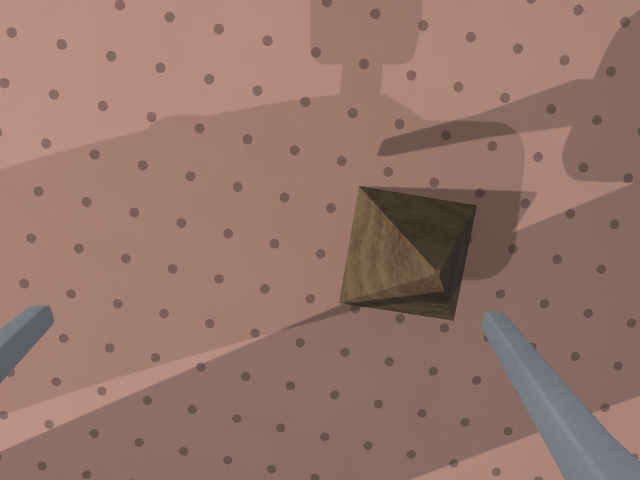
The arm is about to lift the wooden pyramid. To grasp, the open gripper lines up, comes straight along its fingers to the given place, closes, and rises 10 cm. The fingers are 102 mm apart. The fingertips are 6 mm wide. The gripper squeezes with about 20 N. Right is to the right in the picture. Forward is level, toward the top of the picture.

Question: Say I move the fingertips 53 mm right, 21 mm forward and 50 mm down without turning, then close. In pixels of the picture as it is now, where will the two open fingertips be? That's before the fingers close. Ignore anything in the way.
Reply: [289, 215] and [574, 220]

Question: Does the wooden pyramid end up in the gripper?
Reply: No.

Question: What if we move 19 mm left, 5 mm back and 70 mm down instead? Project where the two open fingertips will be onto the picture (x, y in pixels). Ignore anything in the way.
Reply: [115, 276] and [365, 279]

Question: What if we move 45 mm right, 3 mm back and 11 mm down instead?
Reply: [250, 310] and [629, 315]

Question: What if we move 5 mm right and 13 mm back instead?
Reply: [77, 366] and [501, 371]

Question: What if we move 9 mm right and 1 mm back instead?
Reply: [89, 316] and [517, 321]

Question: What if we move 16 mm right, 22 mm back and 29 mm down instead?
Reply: [168, 356] and [492, 359]

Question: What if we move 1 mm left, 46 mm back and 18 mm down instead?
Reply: [100, 450] and [449, 452]
